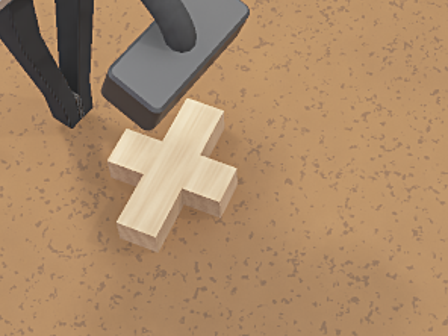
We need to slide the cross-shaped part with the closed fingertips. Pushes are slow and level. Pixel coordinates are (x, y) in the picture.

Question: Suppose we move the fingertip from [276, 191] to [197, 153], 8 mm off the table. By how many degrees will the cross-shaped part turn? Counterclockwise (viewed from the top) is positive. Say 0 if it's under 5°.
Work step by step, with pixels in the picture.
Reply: In the picture, it goes mostly left.
The center of mass is at [173, 172].
The push's line passes above the center of mass.
Pushing left, above the center of mass, turns it counterclockwise.
Answer: 20
